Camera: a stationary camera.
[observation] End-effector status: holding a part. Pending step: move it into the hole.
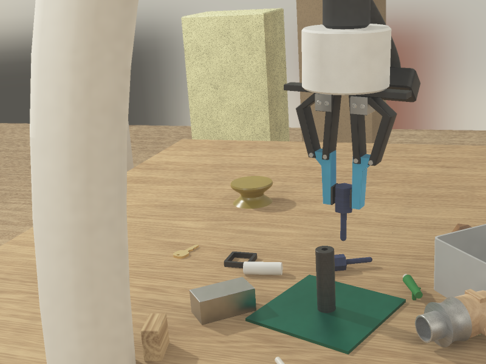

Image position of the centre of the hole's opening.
(324, 249)
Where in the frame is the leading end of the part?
(343, 240)
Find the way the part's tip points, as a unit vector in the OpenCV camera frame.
[0.03, 0.95, 0.31]
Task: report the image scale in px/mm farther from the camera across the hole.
0.4
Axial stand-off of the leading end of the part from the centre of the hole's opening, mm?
4.3 mm
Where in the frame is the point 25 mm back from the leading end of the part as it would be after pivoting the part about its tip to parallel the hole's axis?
(342, 217)
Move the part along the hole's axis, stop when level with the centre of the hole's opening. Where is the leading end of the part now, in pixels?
(343, 244)
